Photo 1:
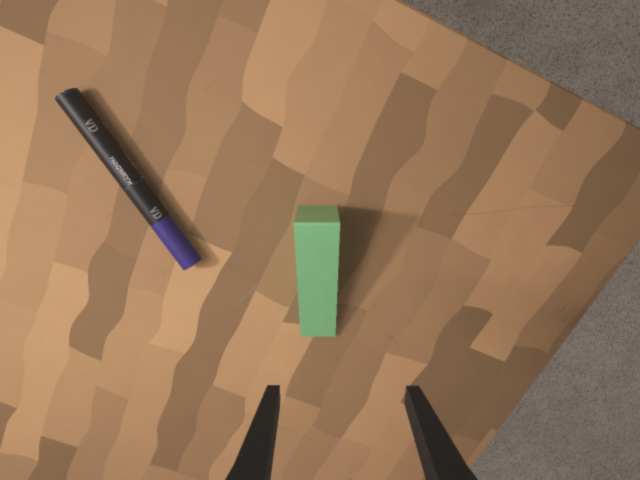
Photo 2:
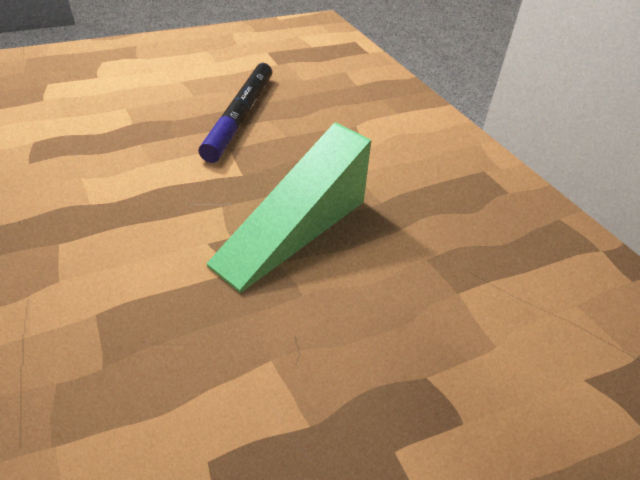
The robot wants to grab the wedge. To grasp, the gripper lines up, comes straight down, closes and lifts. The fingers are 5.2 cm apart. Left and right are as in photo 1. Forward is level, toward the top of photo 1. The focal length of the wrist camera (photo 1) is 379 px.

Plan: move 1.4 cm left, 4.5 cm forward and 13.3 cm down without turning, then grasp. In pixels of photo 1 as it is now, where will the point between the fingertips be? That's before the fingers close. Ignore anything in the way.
(313, 212)

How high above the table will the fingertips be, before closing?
1.3 cm

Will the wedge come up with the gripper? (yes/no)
yes

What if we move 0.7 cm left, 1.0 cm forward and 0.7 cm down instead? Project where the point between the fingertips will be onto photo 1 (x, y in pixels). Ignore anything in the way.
(325, 362)

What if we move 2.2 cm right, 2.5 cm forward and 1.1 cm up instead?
(406, 357)

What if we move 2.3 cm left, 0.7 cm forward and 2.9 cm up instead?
(279, 435)

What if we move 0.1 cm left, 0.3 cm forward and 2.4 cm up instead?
(344, 433)

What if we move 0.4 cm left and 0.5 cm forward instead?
(334, 384)

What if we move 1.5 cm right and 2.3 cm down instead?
(371, 359)

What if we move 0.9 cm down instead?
(341, 380)

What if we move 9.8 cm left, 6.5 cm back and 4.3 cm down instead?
(165, 435)
